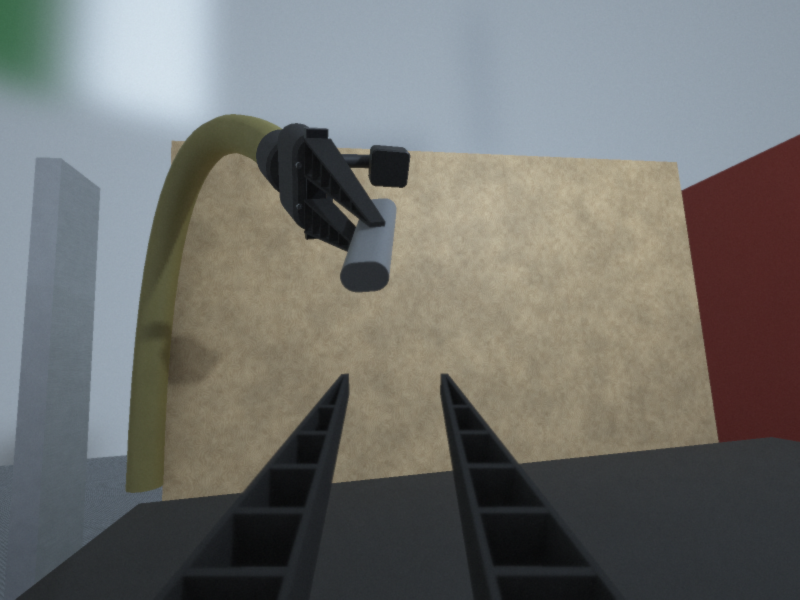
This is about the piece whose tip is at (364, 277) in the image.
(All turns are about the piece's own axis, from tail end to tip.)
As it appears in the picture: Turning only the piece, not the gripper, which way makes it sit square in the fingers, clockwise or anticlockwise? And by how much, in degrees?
12° clockwise

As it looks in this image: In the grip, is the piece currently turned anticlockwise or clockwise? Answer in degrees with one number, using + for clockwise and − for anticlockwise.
-12

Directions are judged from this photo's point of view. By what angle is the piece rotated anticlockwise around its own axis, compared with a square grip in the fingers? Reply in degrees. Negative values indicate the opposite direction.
12

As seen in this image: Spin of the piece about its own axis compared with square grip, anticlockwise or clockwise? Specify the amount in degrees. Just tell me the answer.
12° anticlockwise
